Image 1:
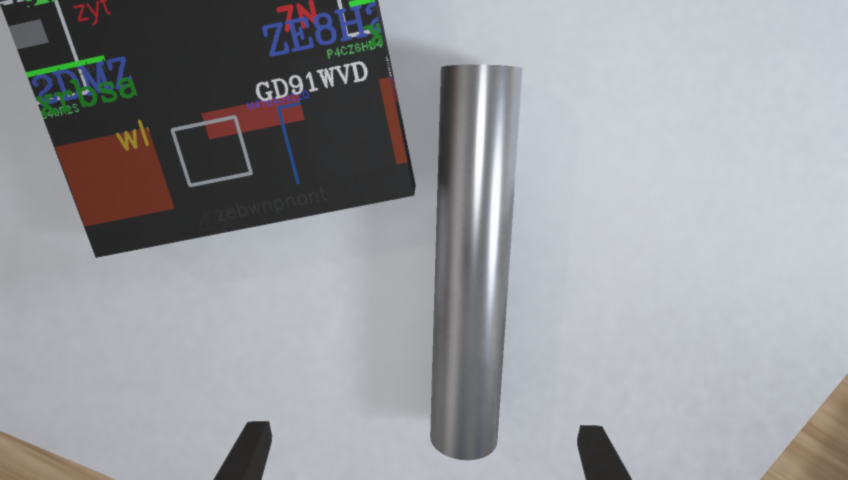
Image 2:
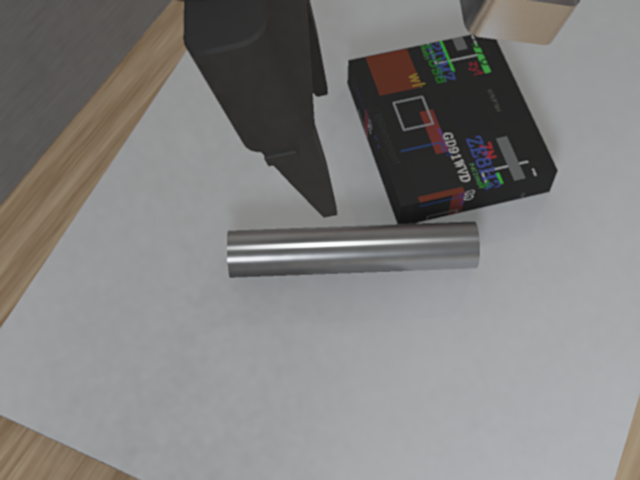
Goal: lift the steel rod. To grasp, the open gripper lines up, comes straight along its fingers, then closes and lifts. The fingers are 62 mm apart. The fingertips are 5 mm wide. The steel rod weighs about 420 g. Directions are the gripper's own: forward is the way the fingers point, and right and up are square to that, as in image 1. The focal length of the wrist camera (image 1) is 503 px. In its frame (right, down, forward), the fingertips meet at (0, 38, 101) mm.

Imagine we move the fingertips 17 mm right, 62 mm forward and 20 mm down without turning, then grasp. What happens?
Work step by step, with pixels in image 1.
Open fingertips: (381, 315) and (570, 317)
Their height above the table: 12 mm
Way in: clear.
The fingers overlap it by 12 mm from their tips.
Width at the pads: 23 mm
Once gripped, the pads press on it head-on.
Weight: about 420 g
Center of mass: (471, 270)
The pads can hold that.
Answer: It's held firmly, and lifts cleanly.

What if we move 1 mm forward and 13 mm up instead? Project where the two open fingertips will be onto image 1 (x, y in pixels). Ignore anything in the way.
(261, 378) and (588, 381)

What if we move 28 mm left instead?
(134, 426) and (441, 430)

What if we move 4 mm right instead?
(291, 428) and (599, 432)

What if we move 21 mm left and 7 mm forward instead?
(179, 401) and (469, 405)

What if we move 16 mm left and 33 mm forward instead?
(244, 324) and (484, 327)

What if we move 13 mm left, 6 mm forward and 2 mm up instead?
(213, 400) and (508, 403)
